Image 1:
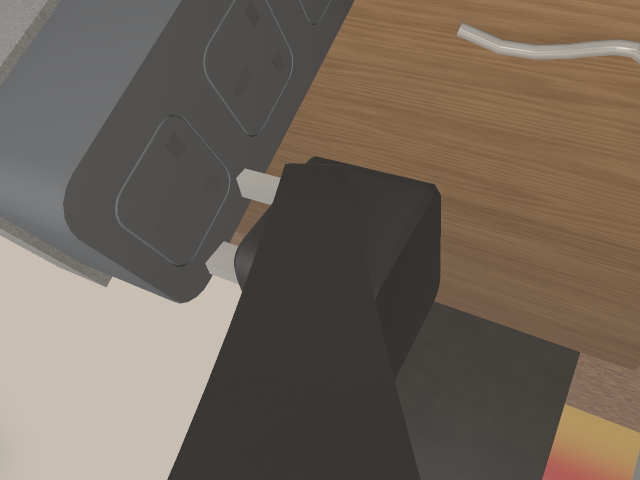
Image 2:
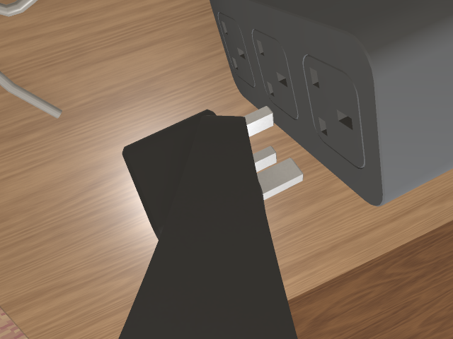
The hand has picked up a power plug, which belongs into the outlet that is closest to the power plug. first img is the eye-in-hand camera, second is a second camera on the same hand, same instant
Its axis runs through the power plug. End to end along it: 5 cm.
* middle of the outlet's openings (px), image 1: (179, 194)
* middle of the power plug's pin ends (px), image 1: (232, 236)
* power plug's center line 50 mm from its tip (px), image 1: (410, 295)
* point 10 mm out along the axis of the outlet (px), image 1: (206, 203)
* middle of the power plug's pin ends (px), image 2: (286, 153)
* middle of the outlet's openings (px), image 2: (332, 112)
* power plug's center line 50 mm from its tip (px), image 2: (155, 217)
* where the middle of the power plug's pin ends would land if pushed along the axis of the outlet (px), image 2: (345, 124)
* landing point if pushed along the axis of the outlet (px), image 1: (162, 214)
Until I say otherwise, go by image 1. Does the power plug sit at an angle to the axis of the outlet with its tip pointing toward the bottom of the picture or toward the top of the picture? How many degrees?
0°
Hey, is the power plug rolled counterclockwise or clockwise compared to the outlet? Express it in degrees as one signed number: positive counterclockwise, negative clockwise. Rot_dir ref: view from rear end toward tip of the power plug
-19
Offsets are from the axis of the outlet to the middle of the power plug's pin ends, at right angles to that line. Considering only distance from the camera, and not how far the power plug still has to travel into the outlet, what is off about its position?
It is too close to the camera
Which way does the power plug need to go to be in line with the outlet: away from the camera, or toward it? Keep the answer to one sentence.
It needs to go away from the camera.
